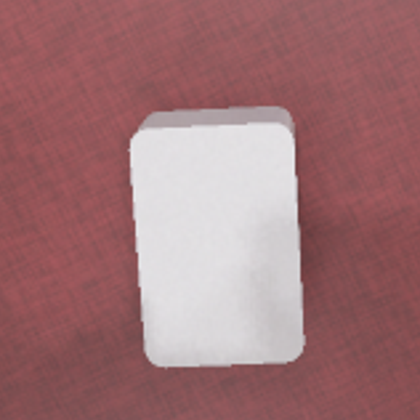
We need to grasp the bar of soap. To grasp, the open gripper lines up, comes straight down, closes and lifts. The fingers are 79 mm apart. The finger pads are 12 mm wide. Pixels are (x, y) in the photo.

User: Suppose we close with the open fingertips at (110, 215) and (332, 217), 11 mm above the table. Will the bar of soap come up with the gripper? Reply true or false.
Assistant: true
